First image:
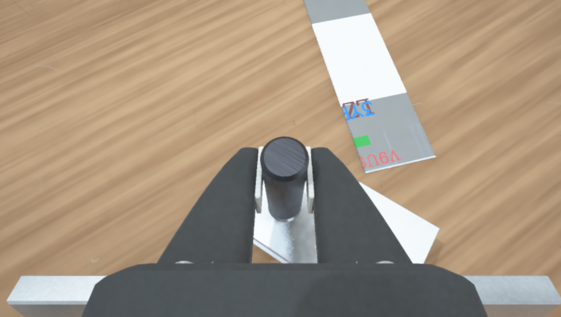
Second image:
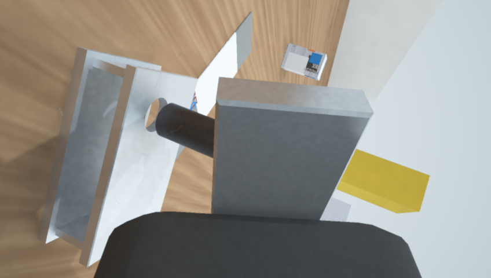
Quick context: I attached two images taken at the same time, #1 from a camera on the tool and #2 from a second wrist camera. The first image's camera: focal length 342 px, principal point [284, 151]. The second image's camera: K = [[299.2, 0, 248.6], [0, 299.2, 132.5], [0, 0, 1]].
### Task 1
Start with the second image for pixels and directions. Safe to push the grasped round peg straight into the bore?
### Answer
Yes. It's lined up and straight, so slide it straight in.
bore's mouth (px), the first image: [284, 205]
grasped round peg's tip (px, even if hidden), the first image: [284, 203]
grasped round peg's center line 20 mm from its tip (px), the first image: [284, 188]
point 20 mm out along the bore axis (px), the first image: [284, 190]
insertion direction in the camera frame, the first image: [0.00, 0.40, 0.92]
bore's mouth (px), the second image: [156, 115]
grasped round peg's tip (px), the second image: [164, 118]
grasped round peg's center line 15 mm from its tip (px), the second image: [199, 132]
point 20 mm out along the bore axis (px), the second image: [202, 133]
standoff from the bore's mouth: 4 mm
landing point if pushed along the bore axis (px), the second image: [156, 115]
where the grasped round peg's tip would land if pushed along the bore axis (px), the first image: [284, 205]
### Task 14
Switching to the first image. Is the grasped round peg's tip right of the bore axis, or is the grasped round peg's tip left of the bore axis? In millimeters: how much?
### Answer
0 mm
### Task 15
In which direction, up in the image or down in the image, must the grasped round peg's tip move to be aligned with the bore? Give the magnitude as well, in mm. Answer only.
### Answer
0 mm
